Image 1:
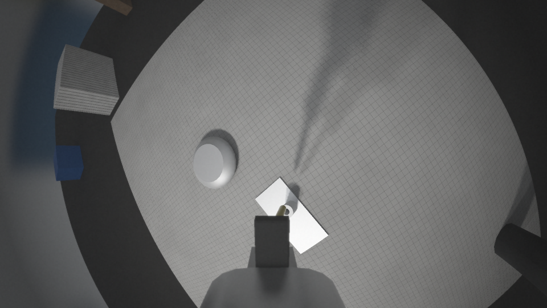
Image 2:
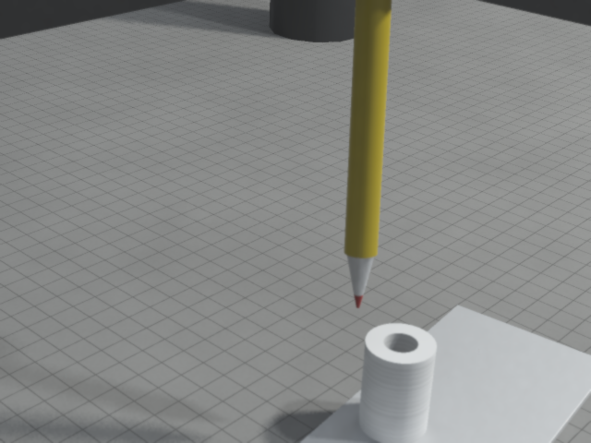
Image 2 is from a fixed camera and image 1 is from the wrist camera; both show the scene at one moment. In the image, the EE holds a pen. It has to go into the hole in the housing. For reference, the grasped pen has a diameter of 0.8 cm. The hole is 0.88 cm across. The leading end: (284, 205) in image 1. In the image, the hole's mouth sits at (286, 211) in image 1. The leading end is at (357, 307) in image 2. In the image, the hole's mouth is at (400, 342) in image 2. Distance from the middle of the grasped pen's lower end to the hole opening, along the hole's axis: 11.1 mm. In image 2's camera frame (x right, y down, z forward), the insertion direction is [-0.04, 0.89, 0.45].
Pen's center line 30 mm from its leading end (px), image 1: (280, 212)
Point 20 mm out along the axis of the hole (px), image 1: (281, 216)
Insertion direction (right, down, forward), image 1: [0.33, 0.00, 0.94]
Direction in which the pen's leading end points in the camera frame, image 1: [0.17, -0.03, 0.99]
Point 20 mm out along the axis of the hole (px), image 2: (408, 273)
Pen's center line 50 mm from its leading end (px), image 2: (368, 103)
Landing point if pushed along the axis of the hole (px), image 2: (354, 345)
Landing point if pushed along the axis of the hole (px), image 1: (286, 202)

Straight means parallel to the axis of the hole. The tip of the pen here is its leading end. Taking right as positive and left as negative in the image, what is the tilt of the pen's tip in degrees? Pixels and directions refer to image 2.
2°

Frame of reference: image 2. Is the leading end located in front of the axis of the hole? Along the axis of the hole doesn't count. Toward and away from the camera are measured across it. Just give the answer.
Yes

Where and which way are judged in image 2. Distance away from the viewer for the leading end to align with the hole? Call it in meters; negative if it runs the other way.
0.0034

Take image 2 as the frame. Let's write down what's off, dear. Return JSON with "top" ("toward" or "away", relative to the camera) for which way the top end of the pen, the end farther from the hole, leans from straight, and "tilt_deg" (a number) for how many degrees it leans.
{"top": "away", "tilt_deg": 10}

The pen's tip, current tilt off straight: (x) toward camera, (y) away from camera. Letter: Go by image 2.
x
